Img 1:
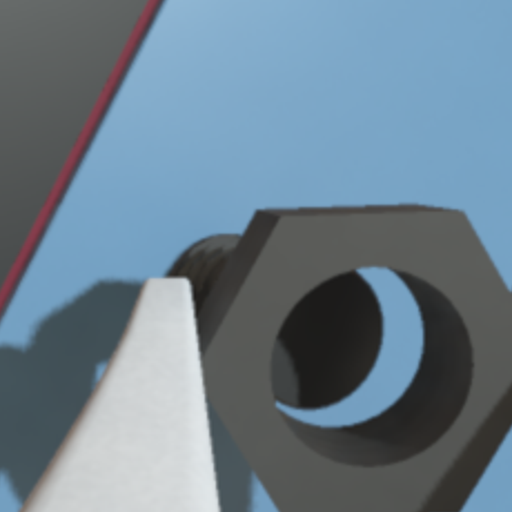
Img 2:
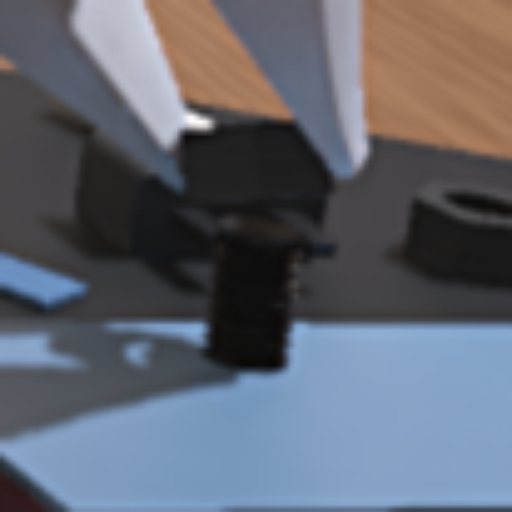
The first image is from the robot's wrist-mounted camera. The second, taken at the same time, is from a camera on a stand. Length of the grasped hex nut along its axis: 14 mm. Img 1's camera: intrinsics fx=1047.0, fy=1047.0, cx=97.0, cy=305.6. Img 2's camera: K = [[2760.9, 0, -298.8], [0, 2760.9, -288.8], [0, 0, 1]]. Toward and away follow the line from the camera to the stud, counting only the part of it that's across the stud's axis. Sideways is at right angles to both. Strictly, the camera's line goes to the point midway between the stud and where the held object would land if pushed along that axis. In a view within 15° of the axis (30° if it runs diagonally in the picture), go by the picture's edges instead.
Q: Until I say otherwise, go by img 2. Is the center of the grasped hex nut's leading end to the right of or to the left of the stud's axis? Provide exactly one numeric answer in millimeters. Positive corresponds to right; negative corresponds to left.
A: -0.4
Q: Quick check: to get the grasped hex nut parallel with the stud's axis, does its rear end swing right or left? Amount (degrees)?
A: 14° right
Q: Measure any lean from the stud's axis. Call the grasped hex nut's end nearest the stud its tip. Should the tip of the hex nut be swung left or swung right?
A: It should be swung left.
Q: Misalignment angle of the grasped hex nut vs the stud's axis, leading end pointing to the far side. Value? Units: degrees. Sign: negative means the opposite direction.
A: -12
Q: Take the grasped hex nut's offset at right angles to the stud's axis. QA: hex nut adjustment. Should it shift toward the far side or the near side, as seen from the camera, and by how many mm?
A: Near side, 1.1 mm
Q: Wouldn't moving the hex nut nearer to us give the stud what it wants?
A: Yes
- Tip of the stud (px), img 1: [319, 337]
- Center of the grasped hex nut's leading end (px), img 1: [334, 340]
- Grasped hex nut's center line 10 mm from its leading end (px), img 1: [361, 360]
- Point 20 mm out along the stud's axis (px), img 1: [441, 388]
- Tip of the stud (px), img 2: [260, 227]
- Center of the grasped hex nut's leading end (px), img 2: [260, 200]
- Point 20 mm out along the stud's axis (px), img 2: [273, 115]
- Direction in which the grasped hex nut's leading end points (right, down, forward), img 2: [0.08, 0.98, -0.19]
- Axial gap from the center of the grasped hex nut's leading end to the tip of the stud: 4.5 mm
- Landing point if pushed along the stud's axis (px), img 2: [257, 225]
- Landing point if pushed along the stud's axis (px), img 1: [311, 331]
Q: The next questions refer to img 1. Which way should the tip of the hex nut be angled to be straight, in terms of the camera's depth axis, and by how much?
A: Toward the camera, 17°
